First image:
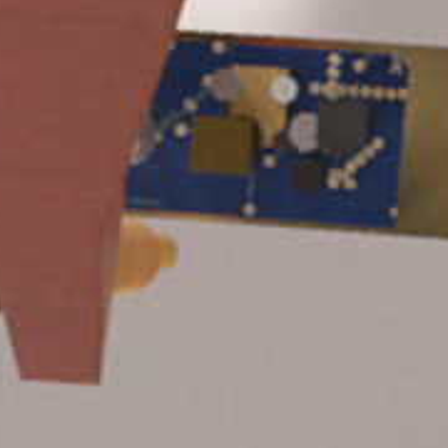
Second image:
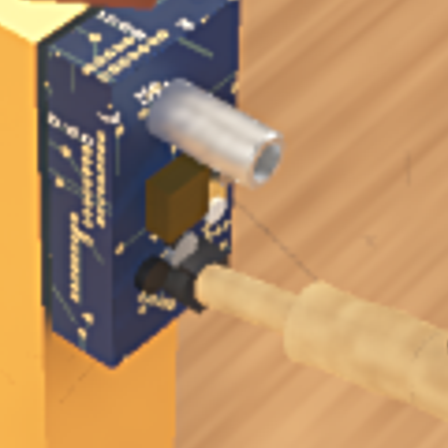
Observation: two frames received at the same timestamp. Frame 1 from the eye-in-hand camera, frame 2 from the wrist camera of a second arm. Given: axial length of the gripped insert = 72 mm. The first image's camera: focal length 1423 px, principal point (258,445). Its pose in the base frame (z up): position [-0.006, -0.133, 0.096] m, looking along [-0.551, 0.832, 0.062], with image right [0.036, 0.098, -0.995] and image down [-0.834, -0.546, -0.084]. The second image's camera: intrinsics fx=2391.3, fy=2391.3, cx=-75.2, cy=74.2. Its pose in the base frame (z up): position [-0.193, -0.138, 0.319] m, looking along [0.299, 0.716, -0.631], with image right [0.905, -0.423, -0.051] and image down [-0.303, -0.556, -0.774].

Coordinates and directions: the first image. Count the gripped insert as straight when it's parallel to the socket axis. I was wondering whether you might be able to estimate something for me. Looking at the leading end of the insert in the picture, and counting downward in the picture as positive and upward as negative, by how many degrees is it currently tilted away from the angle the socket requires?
+4°

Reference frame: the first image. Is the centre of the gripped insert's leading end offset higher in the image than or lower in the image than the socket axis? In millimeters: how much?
Lower, 14.5 mm

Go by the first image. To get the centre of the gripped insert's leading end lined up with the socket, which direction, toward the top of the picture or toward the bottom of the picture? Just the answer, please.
Up

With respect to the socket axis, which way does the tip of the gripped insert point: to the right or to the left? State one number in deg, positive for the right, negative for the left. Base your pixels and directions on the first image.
10

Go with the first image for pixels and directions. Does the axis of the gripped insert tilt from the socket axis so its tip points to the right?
Yes

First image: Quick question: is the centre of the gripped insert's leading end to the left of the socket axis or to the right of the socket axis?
Right

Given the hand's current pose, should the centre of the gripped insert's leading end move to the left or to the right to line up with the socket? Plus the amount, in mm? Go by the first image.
Left, 6.9 mm
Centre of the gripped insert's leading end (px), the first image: (160,252)
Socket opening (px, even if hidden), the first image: (109,138)
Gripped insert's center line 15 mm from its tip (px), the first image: (121,255)
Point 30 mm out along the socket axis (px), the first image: (59,143)
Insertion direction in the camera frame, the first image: [0.08, -0.23, 0.97]
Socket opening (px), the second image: (266,162)
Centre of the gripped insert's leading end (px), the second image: (207,283)
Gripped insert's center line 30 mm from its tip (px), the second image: (428,367)
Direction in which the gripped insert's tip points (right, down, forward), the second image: [-0.72, -0.25, 0.64]
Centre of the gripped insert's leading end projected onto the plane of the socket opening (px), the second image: (188,271)
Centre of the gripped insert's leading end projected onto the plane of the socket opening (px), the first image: (163,250)
